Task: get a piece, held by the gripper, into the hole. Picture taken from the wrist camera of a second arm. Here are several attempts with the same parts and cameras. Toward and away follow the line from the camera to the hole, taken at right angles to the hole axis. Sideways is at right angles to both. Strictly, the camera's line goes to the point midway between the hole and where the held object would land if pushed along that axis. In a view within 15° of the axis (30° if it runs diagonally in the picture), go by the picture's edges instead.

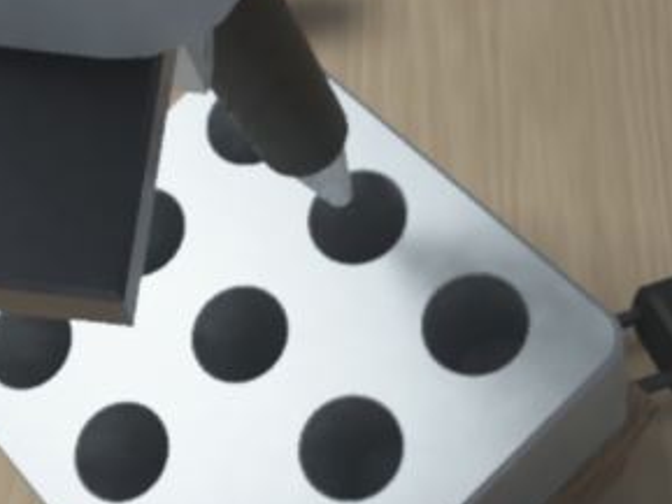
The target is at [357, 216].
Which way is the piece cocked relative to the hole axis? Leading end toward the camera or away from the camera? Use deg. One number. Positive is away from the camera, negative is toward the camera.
0
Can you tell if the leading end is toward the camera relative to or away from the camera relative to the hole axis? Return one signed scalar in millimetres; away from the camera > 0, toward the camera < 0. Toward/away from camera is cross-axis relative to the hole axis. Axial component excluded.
-3.0
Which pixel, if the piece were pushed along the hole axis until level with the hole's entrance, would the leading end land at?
[361, 230]

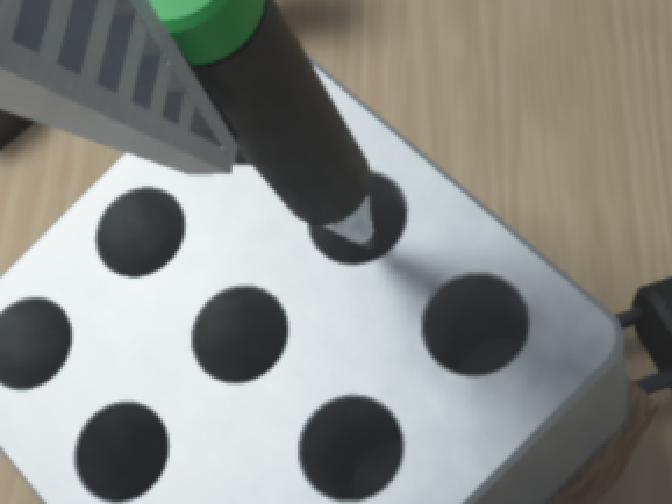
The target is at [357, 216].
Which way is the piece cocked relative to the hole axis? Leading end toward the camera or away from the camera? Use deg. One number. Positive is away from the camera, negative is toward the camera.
2
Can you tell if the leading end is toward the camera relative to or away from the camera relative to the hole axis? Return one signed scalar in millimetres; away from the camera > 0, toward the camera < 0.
-7.5
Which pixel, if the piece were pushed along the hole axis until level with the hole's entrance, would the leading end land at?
[372, 249]

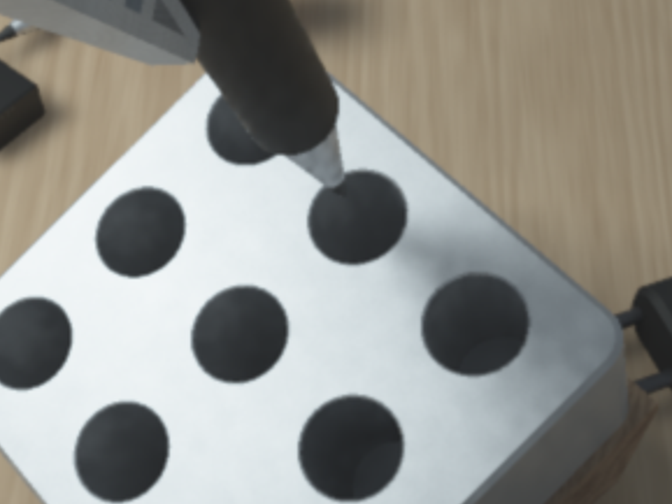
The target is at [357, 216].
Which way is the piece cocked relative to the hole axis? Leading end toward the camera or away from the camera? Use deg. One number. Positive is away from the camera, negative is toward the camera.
0
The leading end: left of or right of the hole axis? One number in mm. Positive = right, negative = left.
0.0
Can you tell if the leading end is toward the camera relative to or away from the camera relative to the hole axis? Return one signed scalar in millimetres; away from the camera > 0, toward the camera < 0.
0.0
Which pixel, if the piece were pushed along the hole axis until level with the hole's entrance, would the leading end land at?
[357, 216]

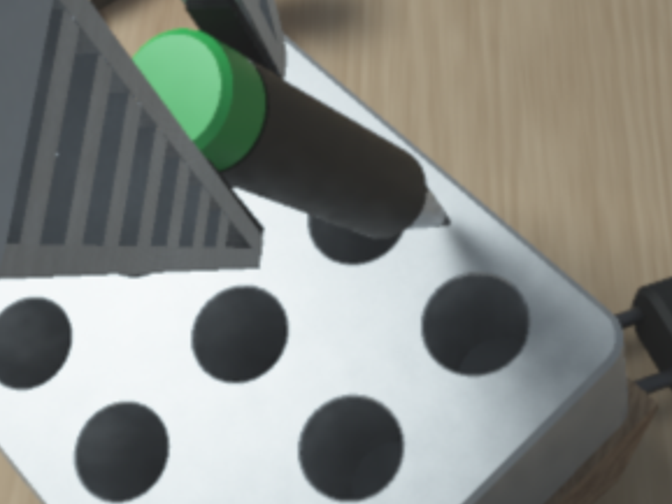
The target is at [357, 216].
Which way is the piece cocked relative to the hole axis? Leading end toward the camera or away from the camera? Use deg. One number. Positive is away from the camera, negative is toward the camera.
7
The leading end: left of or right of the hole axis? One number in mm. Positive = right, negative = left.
14.6
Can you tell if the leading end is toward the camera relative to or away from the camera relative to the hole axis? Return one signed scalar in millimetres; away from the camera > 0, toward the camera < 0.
-9.9
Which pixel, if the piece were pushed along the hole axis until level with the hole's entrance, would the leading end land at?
[447, 222]

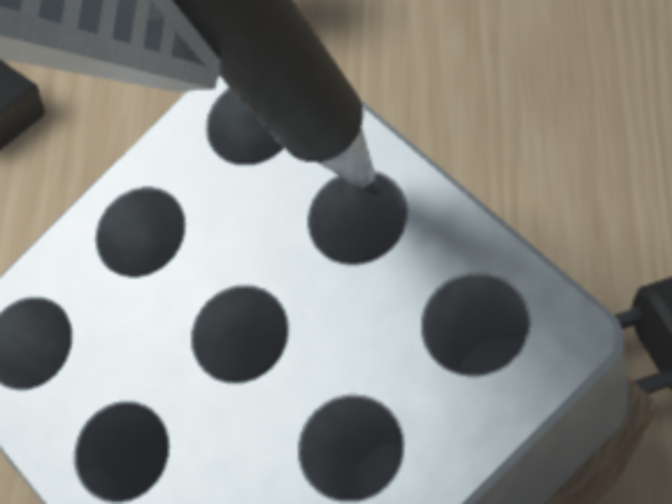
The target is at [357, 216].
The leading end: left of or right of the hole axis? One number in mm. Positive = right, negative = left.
5.5
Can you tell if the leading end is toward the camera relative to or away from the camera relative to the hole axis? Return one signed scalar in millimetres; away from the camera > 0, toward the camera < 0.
2.4
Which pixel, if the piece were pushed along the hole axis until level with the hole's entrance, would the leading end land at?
[376, 192]

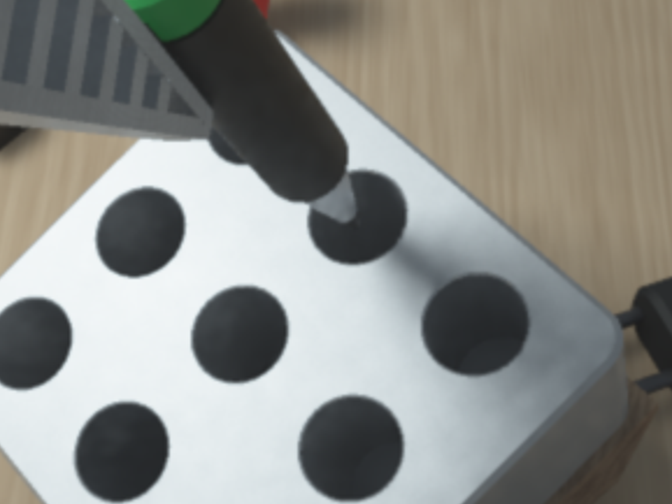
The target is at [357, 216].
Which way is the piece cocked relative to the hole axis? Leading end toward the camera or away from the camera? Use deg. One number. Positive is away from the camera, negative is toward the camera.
1
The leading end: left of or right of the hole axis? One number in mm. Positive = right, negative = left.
-1.0
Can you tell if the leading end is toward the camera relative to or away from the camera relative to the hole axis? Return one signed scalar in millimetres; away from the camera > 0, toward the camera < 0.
-1.5
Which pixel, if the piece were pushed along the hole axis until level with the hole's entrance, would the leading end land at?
[356, 225]

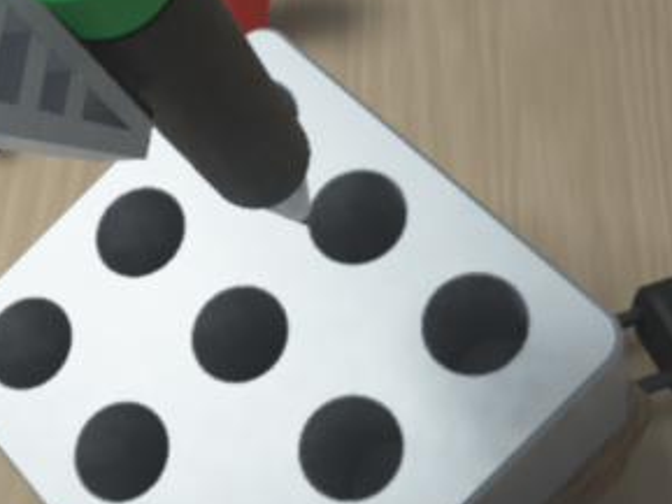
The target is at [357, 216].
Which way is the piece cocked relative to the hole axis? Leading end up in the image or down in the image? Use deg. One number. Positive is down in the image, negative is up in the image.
-6
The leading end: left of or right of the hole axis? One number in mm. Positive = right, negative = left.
-1.8
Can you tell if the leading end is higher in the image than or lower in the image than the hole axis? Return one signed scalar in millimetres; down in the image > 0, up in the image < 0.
12.3
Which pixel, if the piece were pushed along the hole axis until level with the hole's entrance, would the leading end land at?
[348, 277]

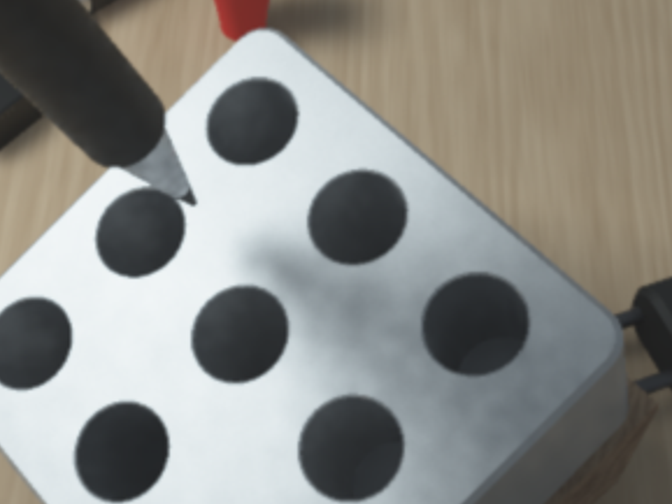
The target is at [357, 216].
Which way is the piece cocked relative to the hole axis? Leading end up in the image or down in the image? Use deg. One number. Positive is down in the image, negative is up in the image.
0
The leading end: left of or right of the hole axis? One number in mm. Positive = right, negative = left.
-28.9
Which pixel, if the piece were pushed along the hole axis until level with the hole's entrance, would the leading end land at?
[215, 225]
